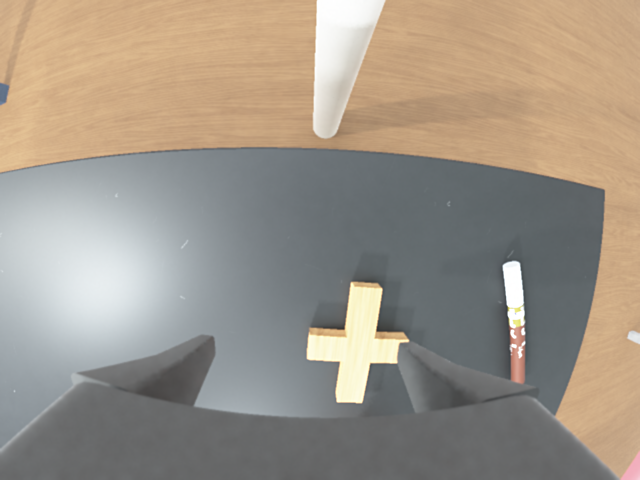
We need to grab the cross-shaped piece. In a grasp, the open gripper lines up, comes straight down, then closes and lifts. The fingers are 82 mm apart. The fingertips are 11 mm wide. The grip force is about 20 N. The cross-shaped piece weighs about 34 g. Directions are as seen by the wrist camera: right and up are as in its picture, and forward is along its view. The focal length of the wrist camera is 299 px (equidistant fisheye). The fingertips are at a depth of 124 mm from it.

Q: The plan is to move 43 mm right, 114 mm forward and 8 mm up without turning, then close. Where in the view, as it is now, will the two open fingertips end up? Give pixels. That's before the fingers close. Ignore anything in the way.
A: (315, 288) and (413, 290)

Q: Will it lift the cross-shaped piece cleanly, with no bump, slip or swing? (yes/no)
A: yes

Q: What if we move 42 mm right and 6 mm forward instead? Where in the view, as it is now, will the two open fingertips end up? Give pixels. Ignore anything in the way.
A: (309, 345) and (473, 339)

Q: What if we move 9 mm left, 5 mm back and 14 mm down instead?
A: (195, 376) and (378, 385)
